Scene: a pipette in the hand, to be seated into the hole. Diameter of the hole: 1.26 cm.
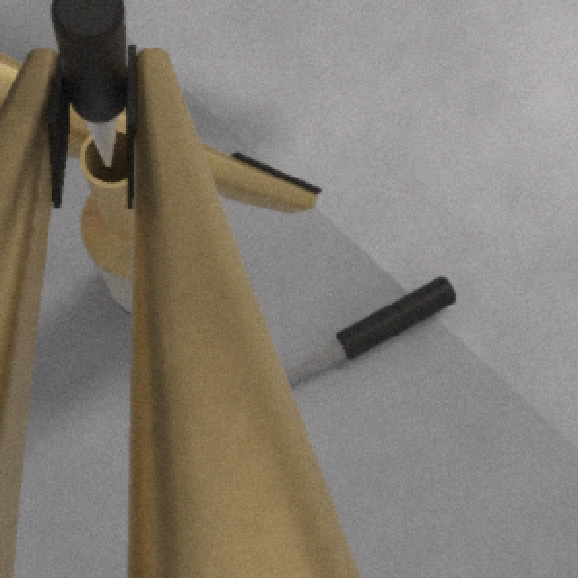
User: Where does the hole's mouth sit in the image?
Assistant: (112, 156)
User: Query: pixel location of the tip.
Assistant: (108, 163)
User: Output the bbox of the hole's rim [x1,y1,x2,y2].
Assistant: [85, 130, 139, 183]
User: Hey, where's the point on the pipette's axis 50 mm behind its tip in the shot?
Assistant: (99, 95)
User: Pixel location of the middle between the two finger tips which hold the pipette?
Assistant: (98, 85)
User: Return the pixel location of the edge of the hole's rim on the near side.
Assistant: (121, 181)
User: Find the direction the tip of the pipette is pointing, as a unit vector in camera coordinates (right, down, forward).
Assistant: [0.00, 0.28, 0.96]
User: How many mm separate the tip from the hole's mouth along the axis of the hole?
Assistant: 10.6 mm
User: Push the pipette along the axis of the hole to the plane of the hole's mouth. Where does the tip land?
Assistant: (113, 177)
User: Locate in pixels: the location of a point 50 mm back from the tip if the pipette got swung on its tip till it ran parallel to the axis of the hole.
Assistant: (76, 78)
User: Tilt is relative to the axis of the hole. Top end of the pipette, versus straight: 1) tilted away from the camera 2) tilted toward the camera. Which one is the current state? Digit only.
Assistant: 2
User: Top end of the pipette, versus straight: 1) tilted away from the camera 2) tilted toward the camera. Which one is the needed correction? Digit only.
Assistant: 1
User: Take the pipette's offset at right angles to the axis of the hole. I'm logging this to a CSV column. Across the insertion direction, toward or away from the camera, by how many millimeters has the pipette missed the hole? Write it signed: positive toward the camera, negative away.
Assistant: 4.7
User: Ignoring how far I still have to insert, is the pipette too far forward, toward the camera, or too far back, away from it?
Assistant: It's too far forward.
